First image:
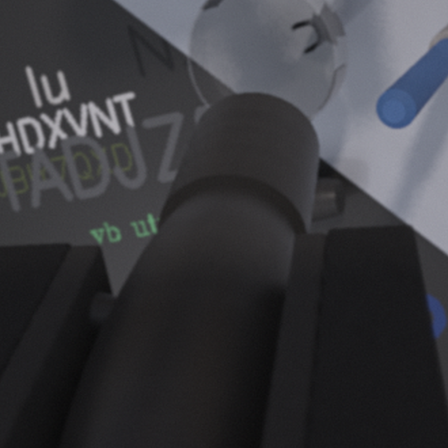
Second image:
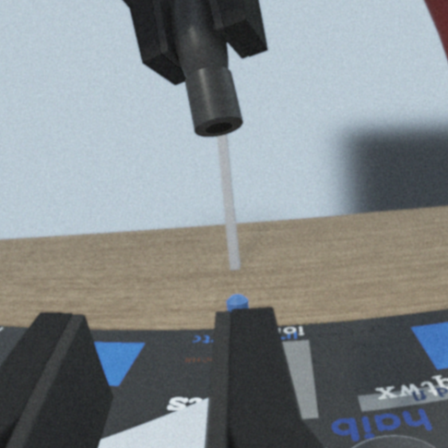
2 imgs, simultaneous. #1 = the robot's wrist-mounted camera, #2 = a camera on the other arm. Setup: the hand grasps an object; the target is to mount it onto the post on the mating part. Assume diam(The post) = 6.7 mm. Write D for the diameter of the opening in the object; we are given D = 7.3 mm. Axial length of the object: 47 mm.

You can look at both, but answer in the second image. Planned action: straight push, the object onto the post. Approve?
Not yet. Swing the object's back end 6° to the right and 19° toward the viewer, pivoting on its leading end. Shift the object 9.0 mm away from the viewer. Then push it straight on.
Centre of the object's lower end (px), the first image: (256, 146)
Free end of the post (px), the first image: (393, 111)
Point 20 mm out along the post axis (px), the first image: (362, 145)
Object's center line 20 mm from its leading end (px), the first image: (222, 275)
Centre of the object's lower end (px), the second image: (219, 128)
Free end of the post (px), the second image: (236, 296)
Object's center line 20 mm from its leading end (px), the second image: (205, 63)
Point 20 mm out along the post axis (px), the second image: (230, 233)
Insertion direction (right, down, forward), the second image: [0.10, 0.98, 0.16]
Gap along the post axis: 50.5 mm
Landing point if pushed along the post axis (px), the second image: (237, 307)
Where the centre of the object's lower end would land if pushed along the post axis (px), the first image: (374, 59)
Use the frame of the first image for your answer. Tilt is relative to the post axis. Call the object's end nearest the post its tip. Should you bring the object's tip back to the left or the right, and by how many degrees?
The right, 13°
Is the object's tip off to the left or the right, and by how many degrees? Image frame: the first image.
The left, 13°
